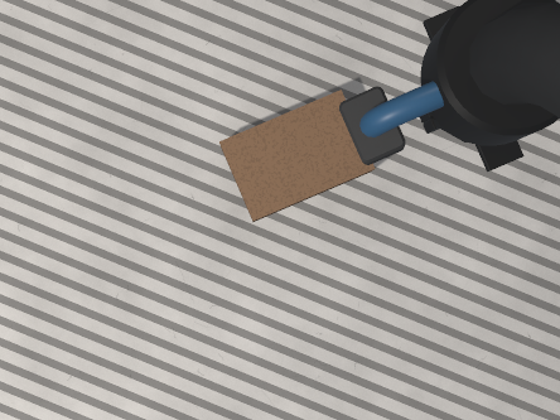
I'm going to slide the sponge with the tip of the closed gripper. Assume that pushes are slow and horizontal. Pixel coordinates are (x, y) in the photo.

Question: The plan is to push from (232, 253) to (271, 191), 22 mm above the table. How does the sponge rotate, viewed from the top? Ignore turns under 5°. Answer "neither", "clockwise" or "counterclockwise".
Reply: neither
